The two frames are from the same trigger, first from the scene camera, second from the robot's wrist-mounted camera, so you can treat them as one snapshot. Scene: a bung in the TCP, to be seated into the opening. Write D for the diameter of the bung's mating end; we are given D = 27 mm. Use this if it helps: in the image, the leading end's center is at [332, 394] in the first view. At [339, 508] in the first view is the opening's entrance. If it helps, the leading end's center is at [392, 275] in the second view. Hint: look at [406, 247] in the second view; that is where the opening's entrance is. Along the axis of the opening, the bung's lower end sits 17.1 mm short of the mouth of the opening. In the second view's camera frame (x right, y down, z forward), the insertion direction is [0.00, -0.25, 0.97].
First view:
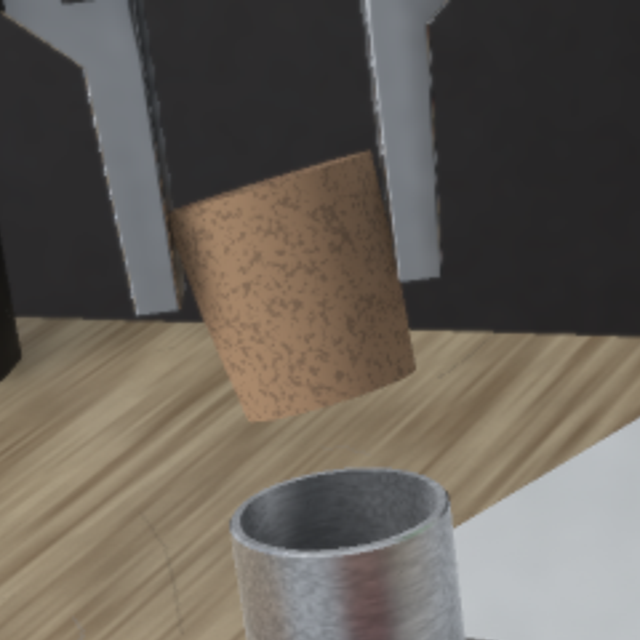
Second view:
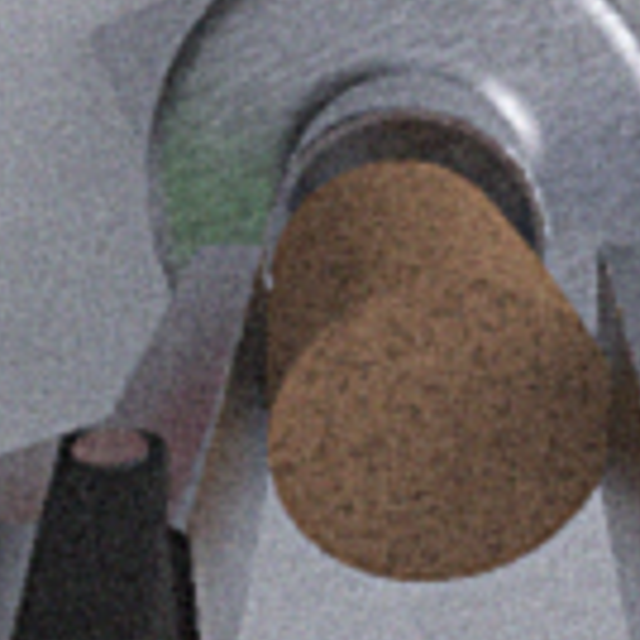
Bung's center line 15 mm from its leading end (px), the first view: [299, 287]
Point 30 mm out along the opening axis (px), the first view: [311, 302]
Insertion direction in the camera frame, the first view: [0.11, 0.90, 0.43]
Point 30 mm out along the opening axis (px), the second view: [401, 322]
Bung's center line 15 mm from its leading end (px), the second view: [417, 351]
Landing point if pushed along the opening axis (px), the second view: [396, 238]
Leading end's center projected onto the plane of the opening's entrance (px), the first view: [347, 510]
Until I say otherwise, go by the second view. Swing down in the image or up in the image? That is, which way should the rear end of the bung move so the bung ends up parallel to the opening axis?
Up
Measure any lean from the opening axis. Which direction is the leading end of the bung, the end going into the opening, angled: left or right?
left
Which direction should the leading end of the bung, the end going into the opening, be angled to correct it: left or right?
right
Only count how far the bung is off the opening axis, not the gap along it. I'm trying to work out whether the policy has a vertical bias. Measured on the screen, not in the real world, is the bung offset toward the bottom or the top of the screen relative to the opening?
Top
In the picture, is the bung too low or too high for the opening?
It's too high in the picture.
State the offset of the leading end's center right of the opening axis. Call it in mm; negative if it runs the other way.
-1.1
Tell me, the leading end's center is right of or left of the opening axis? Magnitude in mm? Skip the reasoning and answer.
1.1 mm left
